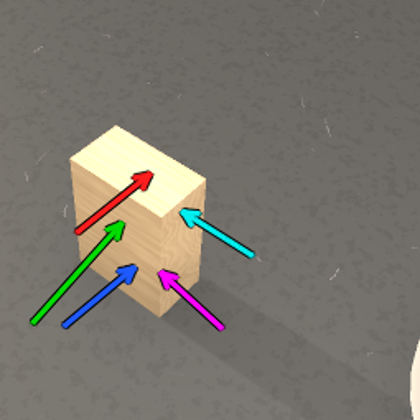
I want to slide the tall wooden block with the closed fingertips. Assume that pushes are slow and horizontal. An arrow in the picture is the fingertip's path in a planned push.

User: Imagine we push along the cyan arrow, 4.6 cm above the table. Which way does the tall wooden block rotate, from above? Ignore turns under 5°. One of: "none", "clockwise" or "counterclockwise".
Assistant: counterclockwise
